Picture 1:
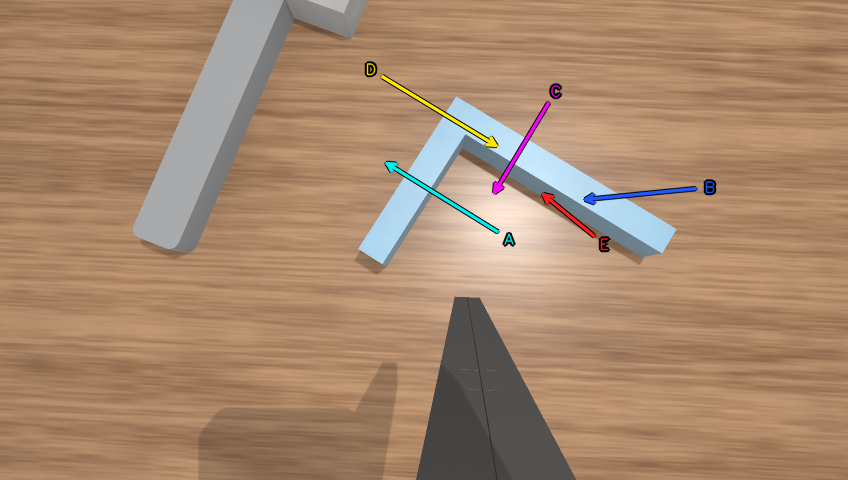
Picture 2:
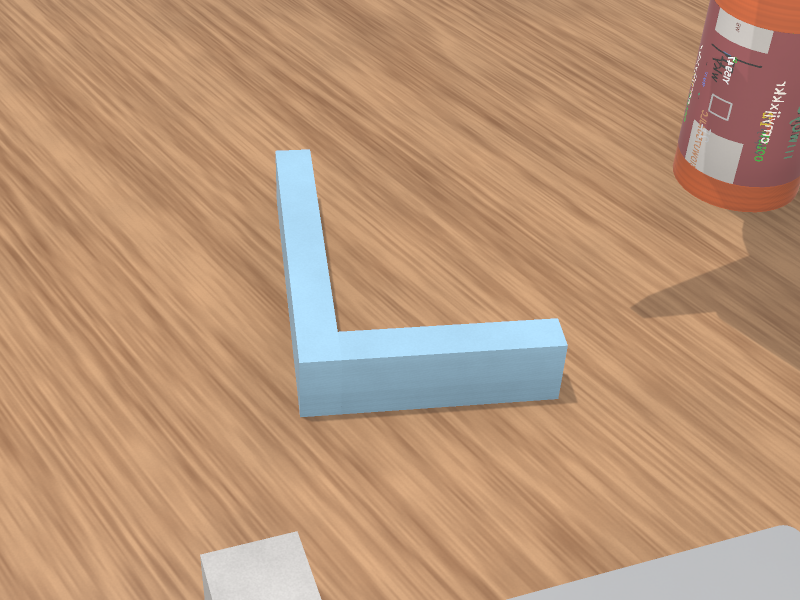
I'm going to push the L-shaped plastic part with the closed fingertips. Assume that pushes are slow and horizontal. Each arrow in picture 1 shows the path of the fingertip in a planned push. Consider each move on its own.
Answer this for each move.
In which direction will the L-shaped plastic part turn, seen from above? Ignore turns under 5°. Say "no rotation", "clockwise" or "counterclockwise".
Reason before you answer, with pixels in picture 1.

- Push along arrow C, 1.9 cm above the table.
Center of mass: [499, 185]
Path: [548, 103] to [494, 192]
The line of the push goes through the center of mass.
That leaves almost no lever to turn it.
Answer: no rotation

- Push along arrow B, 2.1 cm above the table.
Center of mass: [499, 185]
Path: [695, 188] to [585, 199]
Looking along the push, its line passes 1.4 cm left of the center of mass.
Pushing on the left turns it clockwise.
Answer: clockwise

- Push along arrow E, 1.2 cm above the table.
Center of mass: [499, 185]
Path: [593, 235] to [543, 194]
Looking along the push, its line passes 1.3 cm right of the center of mass.
The fingertip meets that side 82° from head-on, so it slides along it, and the force ends up near the center of mass.
Answer: no rotation
